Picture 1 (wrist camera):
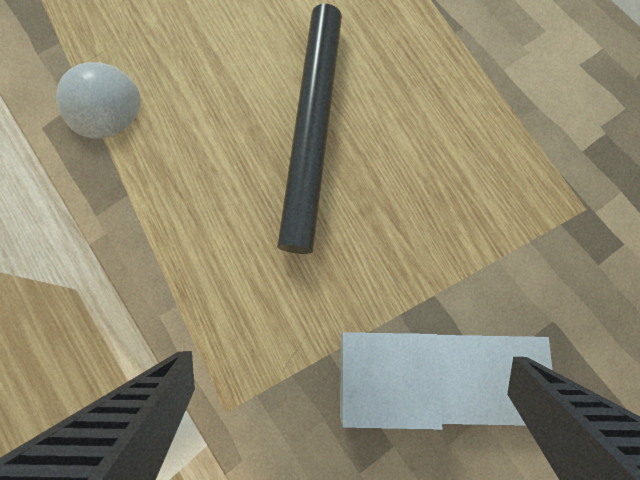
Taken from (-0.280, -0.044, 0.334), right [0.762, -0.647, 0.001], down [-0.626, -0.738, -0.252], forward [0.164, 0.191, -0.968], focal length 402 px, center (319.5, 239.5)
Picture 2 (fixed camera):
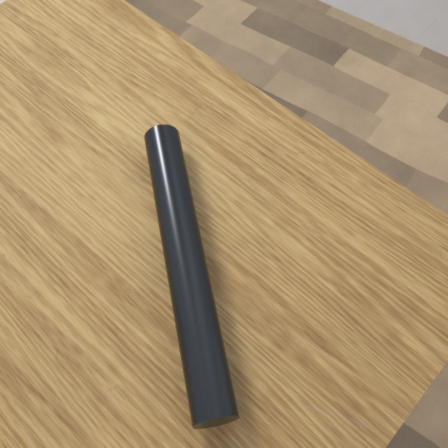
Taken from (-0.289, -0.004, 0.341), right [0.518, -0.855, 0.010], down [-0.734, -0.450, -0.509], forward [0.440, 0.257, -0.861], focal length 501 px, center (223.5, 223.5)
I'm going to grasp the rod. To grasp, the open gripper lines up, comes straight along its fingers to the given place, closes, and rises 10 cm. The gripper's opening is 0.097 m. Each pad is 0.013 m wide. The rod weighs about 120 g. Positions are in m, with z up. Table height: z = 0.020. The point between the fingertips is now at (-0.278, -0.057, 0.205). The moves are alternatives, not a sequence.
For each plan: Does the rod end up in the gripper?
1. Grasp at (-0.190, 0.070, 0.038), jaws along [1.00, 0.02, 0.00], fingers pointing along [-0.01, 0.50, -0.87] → No.
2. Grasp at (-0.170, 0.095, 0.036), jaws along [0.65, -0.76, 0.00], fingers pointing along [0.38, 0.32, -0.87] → Yes.
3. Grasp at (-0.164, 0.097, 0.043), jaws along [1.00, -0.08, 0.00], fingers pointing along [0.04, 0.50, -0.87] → No.
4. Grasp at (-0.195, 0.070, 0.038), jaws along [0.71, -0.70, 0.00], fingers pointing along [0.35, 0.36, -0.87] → Yes.
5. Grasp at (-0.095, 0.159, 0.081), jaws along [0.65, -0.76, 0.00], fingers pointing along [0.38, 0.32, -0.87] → No.
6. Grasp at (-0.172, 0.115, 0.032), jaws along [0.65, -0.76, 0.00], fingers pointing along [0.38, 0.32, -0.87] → Yes.
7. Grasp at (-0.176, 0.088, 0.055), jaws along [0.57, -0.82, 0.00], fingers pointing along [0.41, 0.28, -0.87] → No.
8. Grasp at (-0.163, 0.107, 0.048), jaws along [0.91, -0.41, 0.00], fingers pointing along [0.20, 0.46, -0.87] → No.
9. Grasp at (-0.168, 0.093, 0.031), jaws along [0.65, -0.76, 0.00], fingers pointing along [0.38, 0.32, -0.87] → Yes.
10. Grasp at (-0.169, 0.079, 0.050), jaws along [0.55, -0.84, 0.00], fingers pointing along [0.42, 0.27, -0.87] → No.
